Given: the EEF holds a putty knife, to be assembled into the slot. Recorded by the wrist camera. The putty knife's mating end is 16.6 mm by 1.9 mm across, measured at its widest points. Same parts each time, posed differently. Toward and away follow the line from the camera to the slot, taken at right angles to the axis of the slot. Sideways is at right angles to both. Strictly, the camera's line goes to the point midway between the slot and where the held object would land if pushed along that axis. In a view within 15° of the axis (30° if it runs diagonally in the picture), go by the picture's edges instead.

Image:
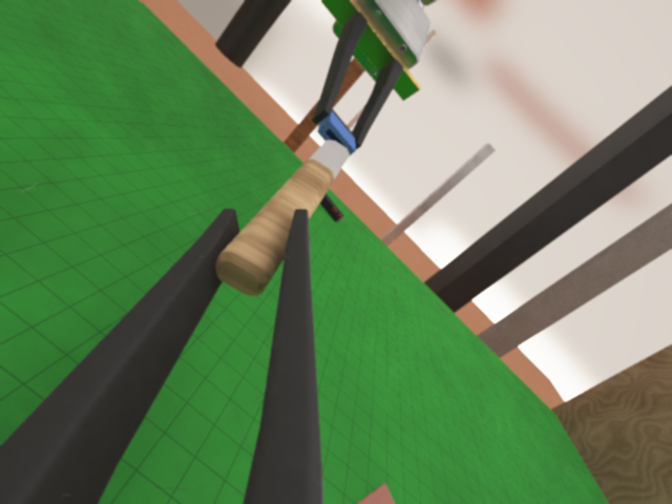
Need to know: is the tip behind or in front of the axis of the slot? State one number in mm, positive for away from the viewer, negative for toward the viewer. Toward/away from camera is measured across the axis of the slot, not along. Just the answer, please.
-1.1

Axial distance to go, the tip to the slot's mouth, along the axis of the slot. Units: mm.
10.3 mm

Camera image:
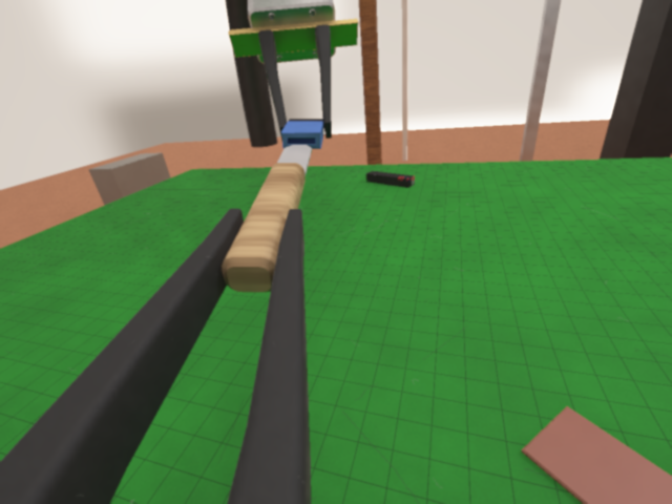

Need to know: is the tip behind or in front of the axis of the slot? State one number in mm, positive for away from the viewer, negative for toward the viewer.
0.0

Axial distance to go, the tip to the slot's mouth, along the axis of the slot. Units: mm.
10.8 mm

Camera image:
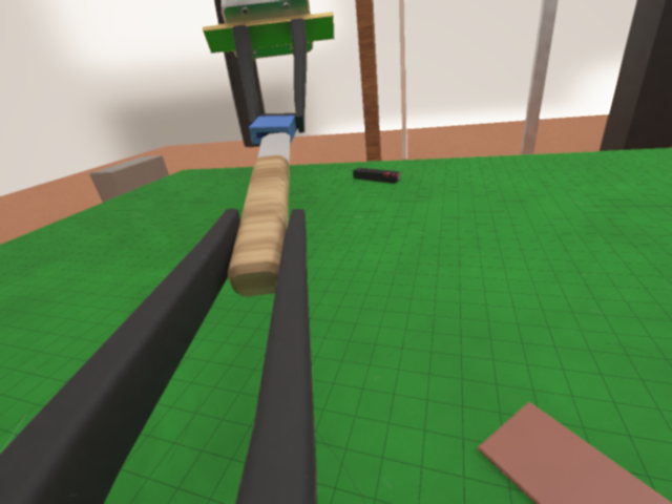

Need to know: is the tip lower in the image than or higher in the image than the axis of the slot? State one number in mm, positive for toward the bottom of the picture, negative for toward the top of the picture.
-3.3

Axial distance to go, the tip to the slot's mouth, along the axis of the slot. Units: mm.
9.4 mm

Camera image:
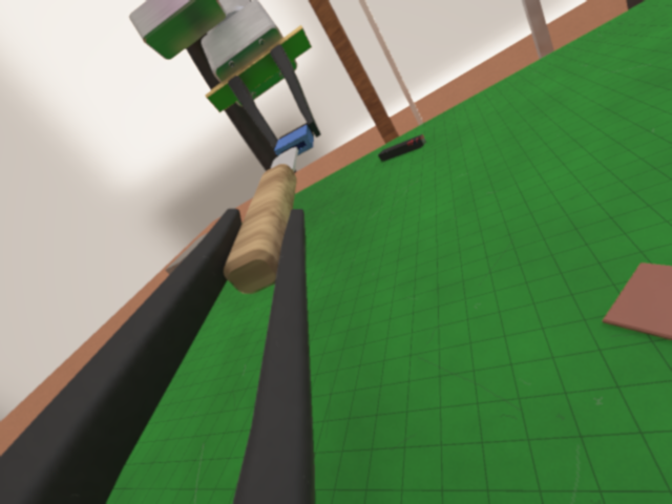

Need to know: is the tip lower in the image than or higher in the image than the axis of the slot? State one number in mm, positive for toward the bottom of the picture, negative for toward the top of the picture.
-5.1

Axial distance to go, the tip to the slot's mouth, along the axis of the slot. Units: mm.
Unclear from this far: roughly 8 to 34 mm. A closer look would help.
